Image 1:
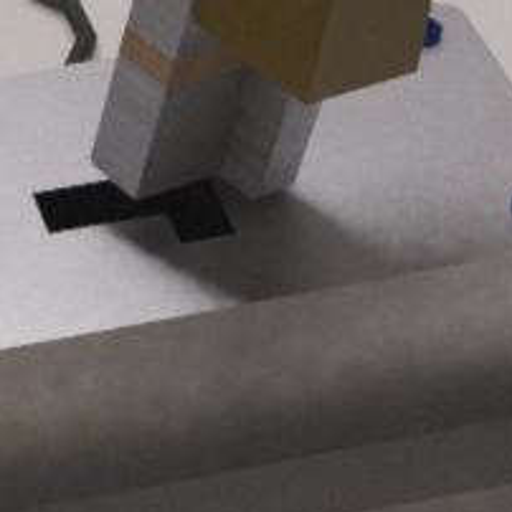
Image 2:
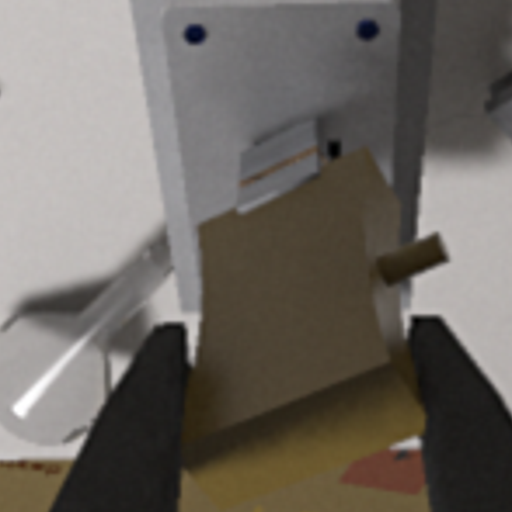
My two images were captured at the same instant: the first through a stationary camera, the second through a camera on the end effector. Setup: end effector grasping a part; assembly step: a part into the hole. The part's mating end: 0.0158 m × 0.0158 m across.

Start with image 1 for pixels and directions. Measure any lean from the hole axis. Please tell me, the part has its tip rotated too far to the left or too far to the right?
Too far to the left.
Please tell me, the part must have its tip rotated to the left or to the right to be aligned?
To the right.
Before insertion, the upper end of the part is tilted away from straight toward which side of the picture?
Right
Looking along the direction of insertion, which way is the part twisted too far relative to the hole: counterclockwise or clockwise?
counterclockwise
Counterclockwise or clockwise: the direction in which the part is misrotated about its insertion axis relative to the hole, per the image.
counterclockwise
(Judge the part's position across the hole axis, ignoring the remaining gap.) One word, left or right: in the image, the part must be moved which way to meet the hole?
left
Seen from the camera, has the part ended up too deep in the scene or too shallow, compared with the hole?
Too deep
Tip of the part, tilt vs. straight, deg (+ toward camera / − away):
4°
